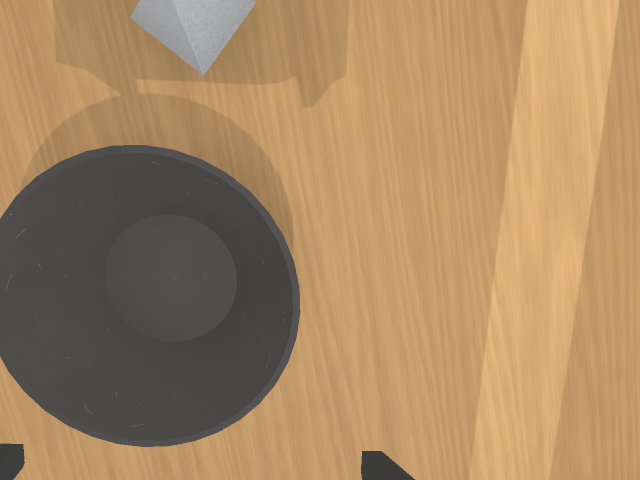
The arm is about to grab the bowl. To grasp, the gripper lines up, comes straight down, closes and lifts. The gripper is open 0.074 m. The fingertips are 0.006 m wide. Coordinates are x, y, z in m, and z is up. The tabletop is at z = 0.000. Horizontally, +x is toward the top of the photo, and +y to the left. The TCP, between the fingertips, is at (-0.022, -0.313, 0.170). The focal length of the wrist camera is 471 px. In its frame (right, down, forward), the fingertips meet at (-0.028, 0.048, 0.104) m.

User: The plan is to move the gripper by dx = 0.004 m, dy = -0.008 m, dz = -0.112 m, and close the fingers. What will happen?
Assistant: The fingers miss it, and close on air.
